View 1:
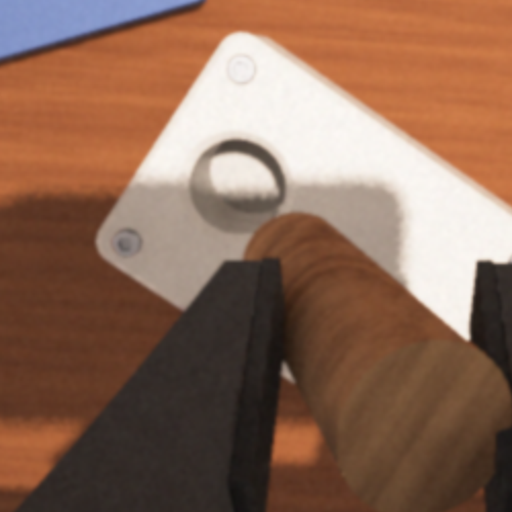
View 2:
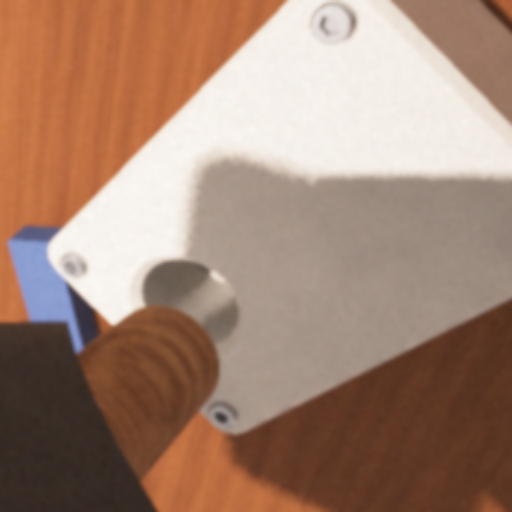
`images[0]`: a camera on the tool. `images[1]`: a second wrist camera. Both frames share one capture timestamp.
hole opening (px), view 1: (236, 188)
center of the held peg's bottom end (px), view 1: (295, 264)
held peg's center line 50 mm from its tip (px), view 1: (409, 407)
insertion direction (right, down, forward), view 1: [0.00, -0.16, 0.99]
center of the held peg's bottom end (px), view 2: (162, 361)
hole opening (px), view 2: (184, 308)
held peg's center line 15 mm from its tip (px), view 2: (116, 405)
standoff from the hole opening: 27 mm
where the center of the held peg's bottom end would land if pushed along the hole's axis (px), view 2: (235, 257)
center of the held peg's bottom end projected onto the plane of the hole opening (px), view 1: (310, 226)

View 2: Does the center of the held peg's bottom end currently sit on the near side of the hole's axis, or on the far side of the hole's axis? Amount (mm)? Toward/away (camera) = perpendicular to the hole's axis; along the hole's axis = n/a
near side, 15 mm

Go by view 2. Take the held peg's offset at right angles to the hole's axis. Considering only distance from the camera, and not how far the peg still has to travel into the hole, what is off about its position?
It is too close to the camera

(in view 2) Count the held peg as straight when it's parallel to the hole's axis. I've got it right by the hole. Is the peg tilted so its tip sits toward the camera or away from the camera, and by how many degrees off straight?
Tip away from the camera, 16°

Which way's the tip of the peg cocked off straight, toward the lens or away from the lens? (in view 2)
Away
